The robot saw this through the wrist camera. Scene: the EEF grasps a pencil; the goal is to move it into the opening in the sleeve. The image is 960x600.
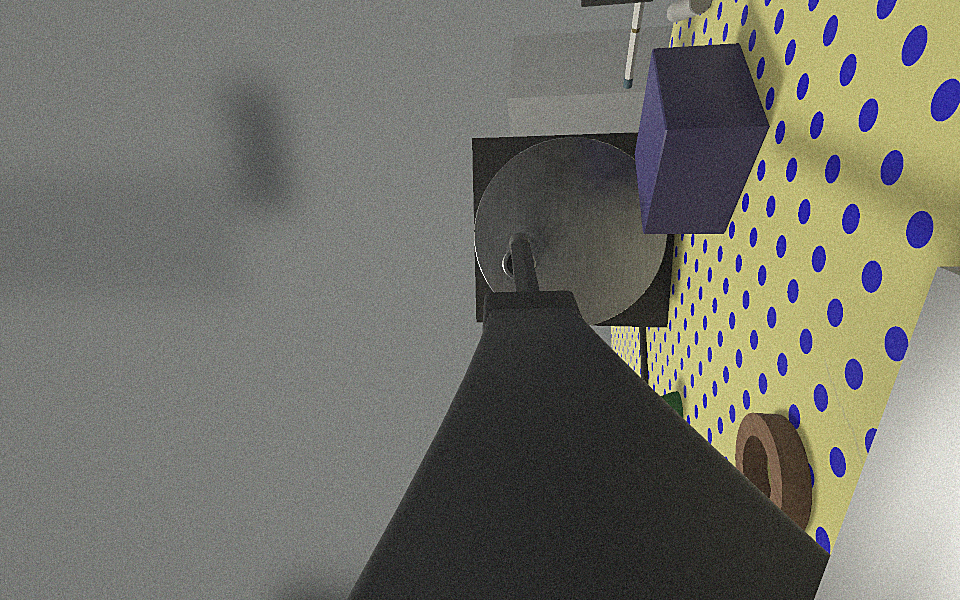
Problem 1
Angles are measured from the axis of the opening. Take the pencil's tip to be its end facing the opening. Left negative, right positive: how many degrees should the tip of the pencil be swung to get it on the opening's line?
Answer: 8°

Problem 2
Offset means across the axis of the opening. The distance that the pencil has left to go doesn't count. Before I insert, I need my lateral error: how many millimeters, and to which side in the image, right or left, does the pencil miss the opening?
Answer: 3 mm, right

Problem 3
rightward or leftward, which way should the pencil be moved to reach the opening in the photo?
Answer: leftward

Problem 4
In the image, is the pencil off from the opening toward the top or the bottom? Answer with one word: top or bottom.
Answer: top

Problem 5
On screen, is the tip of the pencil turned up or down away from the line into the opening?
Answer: up

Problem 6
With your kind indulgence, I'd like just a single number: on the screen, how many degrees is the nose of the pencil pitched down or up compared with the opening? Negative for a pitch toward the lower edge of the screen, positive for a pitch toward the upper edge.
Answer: +10°

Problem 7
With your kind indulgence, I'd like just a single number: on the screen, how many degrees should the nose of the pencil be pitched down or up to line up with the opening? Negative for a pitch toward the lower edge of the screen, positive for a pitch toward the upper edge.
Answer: -10°
